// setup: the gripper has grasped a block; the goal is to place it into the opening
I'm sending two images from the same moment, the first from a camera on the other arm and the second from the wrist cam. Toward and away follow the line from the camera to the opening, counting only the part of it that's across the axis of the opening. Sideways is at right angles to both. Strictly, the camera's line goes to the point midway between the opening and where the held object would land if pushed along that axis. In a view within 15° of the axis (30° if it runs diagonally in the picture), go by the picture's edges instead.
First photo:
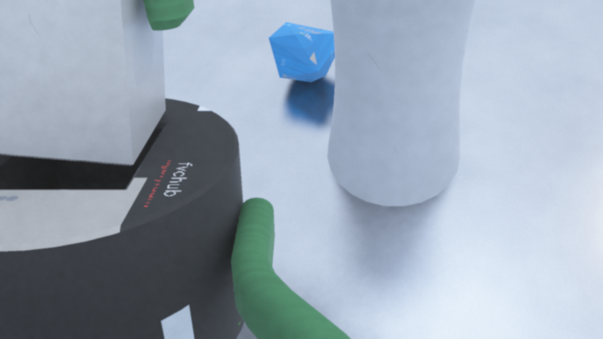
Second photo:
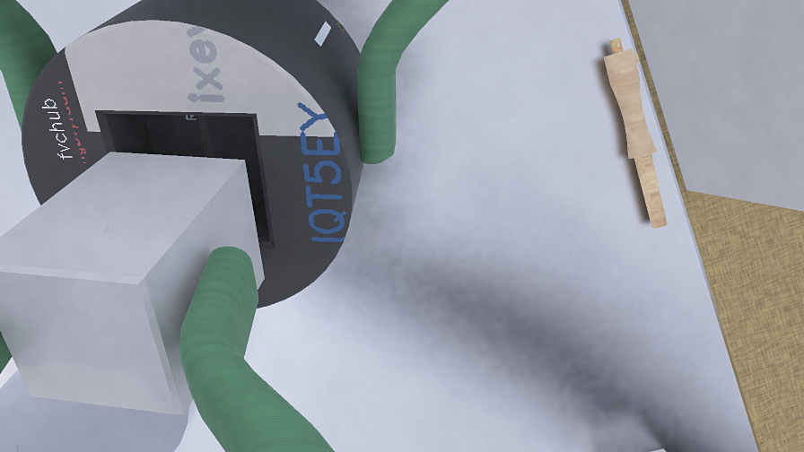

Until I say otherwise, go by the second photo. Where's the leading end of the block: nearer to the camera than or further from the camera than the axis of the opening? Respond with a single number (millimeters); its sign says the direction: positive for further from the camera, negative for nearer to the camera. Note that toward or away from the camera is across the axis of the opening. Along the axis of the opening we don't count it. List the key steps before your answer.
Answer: The second photo: leading end at x=192, y=215, opening at x=190, y=184
The first photo: leading end at x=88, y=131, opening at x=77, y=151
Let g be the gap along the axis, d the offset away from the second photo's camera, and s the offset to the right in the second photo
s ≈ 3.5 mm
In the second photo it looks 4.8 mm out along the axis: 0.59 g + 0.81 d - 0.02 s = 4.8
In the first photo it looks 3.6 mm out along the axis: 0.91 g + 0.17 d + 0.37 s = 3.6
Solving: g = 1.6 mm, d = 4.8 mm
So: +4.8

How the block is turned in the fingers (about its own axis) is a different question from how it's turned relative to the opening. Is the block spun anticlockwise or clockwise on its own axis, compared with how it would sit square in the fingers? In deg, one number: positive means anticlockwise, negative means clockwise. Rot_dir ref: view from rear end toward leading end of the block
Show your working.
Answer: Across its leading end, its midline runs from x=132, y=211 to x=253, y=220
Square in the fingers, that would run from x=132, y=211 to x=253, y=220
So it's rolled about 0°
So: 0

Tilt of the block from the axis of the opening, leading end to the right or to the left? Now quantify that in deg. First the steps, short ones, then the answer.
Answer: Leading end at x=192, y=215
30 mm back along its center line: x=104, y=316
If it were straight, that would be at x=125, y=319
The difference has a component of 19.2 px to the left
At about 6.89 px/mm, that's 19.2 / 6.89 = 2.8 mm
Its rear end leans asin(2.8 / 30) = 5° that way, so its leading end points to the right
So: 5° right
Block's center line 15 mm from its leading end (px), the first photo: x=79, y=61
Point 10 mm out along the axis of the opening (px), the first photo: x=65, y=104
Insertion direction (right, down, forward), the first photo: [0.00, 0.88, 0.48]
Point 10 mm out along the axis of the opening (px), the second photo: x=170, y=211
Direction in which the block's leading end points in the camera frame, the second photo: [0.17, -0.52, 0.84]
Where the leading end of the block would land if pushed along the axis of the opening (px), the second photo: x=194, y=211
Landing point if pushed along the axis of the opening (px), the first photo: x=89, y=138

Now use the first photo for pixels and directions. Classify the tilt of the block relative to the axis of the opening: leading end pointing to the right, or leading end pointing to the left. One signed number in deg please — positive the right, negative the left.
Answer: -5

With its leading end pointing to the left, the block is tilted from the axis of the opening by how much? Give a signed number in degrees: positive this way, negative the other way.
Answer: +5
